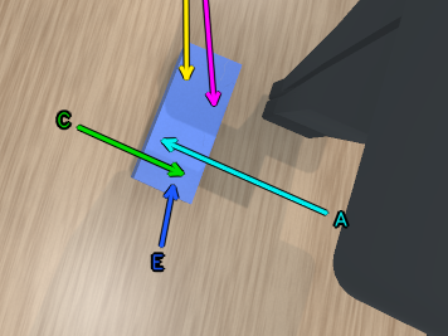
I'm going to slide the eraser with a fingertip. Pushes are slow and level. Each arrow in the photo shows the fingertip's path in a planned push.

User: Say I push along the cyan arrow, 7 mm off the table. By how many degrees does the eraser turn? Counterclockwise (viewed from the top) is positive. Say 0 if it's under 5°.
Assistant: -40
